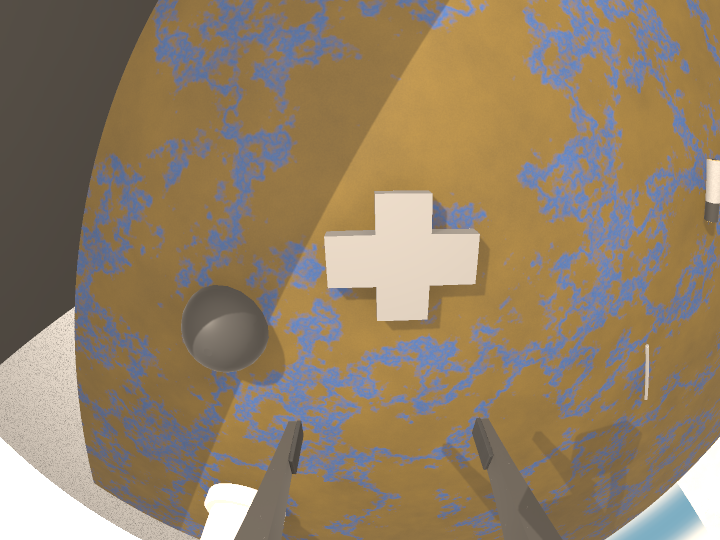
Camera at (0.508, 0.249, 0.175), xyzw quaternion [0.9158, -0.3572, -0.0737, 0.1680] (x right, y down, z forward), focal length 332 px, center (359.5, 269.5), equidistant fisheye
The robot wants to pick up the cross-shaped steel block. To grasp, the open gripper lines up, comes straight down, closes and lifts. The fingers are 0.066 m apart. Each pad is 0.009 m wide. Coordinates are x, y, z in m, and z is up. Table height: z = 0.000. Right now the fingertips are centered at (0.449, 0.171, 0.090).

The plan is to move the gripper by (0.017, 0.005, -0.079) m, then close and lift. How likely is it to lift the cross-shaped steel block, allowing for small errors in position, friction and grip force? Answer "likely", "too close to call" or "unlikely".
too close to call

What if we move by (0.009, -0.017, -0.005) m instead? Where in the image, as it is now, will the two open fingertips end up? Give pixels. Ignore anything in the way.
(350, 431) and (507, 422)

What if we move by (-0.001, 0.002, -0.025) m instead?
(305, 384) and (455, 383)
